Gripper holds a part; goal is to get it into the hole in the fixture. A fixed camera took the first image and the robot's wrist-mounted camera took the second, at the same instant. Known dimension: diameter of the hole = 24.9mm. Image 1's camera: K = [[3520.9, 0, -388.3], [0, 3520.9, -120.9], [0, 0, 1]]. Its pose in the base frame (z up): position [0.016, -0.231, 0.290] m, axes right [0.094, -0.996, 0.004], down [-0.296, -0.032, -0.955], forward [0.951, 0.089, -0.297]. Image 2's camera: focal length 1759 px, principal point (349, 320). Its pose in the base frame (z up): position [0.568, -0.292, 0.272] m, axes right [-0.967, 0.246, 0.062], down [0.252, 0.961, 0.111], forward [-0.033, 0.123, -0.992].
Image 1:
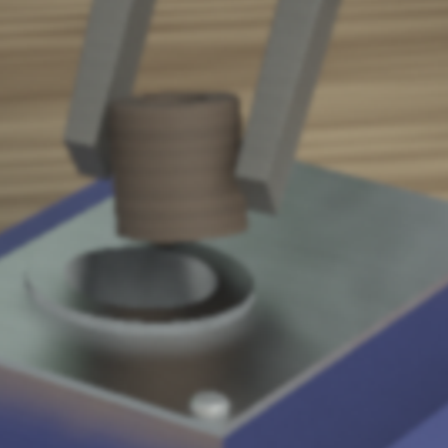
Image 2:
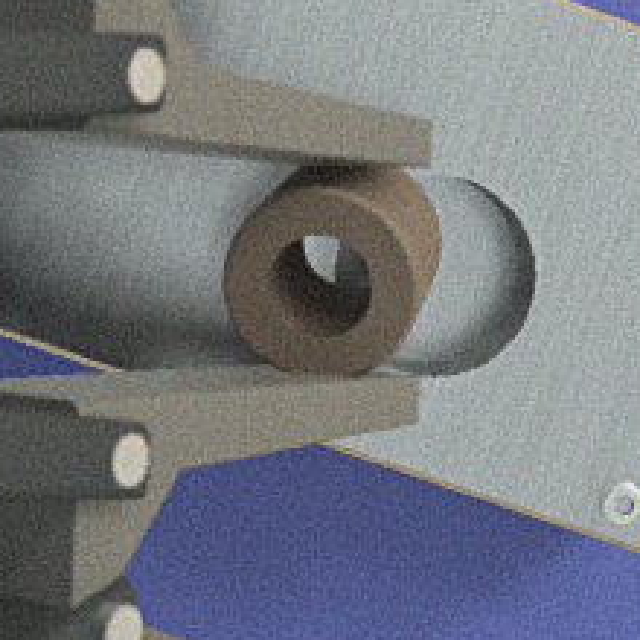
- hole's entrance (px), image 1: (139, 276)
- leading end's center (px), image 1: (182, 231)
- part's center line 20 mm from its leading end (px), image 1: (174, 110)

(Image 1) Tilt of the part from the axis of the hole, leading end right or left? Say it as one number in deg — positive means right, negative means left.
7
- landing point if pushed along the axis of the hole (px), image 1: (180, 256)
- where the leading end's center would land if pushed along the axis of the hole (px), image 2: (349, 239)
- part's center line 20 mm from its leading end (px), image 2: (322, 283)

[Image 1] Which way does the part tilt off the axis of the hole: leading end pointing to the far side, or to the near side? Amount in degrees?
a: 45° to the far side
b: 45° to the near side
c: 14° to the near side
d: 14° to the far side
c

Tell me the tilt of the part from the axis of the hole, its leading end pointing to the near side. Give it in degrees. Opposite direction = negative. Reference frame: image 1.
14

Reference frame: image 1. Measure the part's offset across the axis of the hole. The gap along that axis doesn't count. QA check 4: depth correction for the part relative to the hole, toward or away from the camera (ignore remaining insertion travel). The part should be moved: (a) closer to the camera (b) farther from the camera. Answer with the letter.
a

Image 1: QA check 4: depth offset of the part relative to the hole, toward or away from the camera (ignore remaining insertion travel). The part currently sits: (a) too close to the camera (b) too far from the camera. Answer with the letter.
b
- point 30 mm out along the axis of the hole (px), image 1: (148, 104)
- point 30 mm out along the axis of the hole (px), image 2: (467, 301)
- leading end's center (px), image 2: (351, 241)
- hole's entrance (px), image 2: (435, 277)
